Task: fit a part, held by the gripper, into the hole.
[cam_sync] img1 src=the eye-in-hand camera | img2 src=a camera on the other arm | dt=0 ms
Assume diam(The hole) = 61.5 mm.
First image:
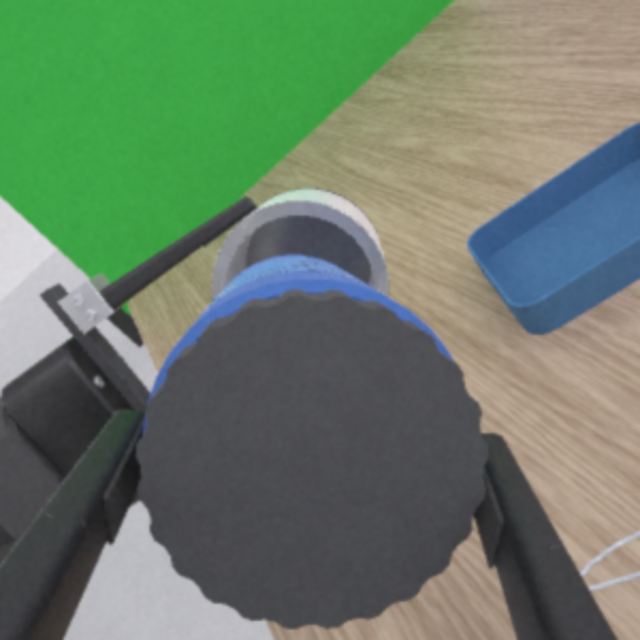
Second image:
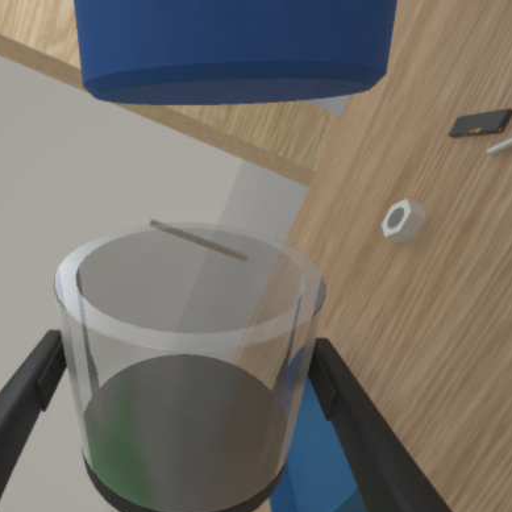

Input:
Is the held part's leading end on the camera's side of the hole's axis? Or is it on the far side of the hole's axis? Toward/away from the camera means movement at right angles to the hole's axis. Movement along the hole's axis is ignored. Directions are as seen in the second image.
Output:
camera's side

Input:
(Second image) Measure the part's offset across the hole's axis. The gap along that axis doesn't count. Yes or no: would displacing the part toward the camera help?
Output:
No

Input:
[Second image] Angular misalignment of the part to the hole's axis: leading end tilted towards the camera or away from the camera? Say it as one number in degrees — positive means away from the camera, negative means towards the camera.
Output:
-9

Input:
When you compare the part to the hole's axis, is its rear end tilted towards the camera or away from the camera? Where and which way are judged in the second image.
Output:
away

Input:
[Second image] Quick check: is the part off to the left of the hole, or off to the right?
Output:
It's off to the right.

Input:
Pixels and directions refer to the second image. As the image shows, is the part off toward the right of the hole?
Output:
Yes

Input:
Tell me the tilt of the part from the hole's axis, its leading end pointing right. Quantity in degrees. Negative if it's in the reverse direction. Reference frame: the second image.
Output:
3

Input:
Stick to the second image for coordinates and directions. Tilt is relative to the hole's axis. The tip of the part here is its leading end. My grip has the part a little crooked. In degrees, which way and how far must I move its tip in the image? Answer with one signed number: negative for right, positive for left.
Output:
3°
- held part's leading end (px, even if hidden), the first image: [293, 341]
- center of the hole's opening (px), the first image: [300, 292]
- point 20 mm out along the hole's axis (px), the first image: [296, 303]
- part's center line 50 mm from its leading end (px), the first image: [298, 370]
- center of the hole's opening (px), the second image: [189, 268]
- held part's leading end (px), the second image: [228, 95]
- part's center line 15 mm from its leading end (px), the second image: [230, 9]
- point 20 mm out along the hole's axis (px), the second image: [192, 196]
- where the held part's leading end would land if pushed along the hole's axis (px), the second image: [215, 276]
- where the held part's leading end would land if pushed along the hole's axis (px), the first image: [302, 311]

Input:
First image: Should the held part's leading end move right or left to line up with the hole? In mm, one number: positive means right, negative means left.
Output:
-0.8

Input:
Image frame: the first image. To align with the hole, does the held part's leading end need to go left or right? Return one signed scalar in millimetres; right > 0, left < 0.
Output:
-0.8
